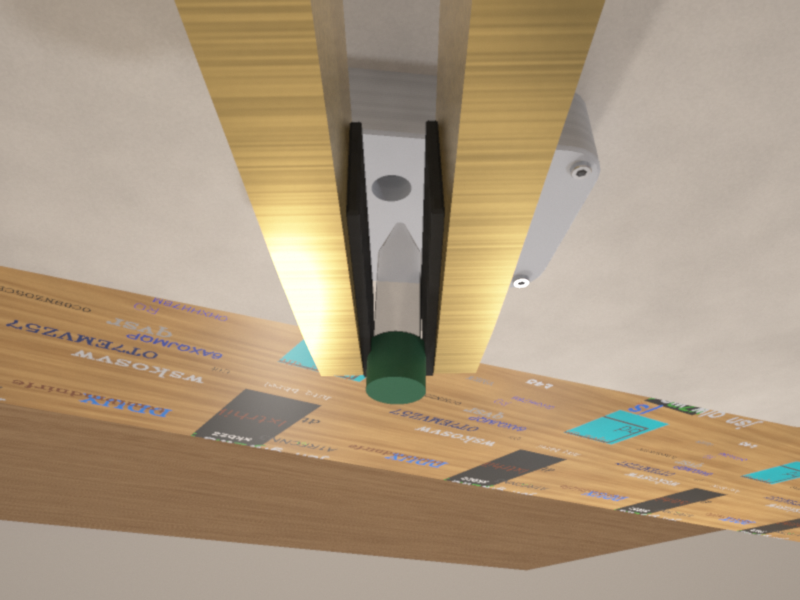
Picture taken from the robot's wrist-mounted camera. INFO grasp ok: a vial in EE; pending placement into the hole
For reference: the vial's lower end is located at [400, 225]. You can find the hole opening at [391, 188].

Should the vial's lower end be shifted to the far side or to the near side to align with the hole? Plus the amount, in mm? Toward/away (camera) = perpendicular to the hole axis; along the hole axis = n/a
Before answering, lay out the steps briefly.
Tip at [400, 225], hole at [391, 188]
Gap along the axis ≈ 19.1 mm
Pushed straight in, it lands at [398, 151]
Its miss has a component of 37.1 px to the near side
Scale that way ≈ 3.22 px/mm
Offset = 37.1 / 3.22 = 11.5 mm
=> 11.5 mm to the far side

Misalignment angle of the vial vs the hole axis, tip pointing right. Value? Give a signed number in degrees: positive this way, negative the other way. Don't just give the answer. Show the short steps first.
Tip at [400, 225]
30 mm back along its center line: [396, 364]
If it were straight, that would be at [404, 370]
The difference has a component of 7.6 px left
At about 6.08 px/mm, that's 7.6 / 6.08 = 1.2 mm
Its tail end leans asin(1.2 / 30) = 2° that way, so its tip points right
=> 2

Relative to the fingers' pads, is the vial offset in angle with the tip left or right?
Right

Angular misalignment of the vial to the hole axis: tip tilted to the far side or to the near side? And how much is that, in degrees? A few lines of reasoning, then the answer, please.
Tip at [400, 225]
30 mm back along its center line: [396, 364]
If it were straight, that would be at [404, 370]
The difference has a component of 5.6 px to the near side
At about 2.58 px/mm, that's 5.6 / 2.58 = 2.2 mm
Its tail end leans asin(2.2 / 30) = 4° that way, so its tip points to the far side
=> 4 degrees to the far side

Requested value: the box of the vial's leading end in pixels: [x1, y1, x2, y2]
[395, 222, 405, 229]

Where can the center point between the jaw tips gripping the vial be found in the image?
[397, 335]

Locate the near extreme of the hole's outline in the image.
[391, 174]

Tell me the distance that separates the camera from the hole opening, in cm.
14.5 cm

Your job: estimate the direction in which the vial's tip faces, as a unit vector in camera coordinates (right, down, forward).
[0.02, -0.82, 0.57]

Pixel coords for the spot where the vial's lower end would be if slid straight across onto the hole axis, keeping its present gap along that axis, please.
[392, 260]
